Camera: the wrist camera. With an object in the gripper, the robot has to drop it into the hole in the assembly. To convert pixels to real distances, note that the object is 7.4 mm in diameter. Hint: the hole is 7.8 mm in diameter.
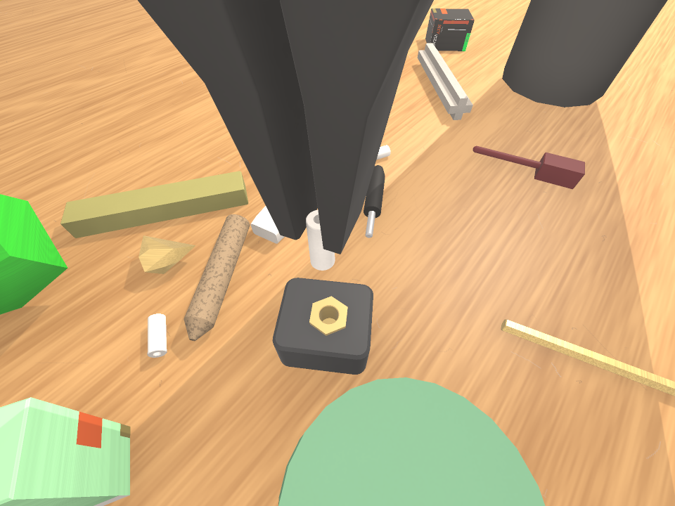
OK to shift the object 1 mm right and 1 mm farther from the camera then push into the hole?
Not yet. Swing the object's top 2.4° closer to the camera, pivoting on its tip. Then make that move, and guide it straight in.
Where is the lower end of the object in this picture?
[322, 260]
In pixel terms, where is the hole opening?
[328, 314]
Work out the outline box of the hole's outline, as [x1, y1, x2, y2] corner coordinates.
[319, 305, 338, 323]
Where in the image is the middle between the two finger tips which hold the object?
[321, 225]
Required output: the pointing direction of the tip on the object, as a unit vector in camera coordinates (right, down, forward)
[0.00, 0.62, 0.79]
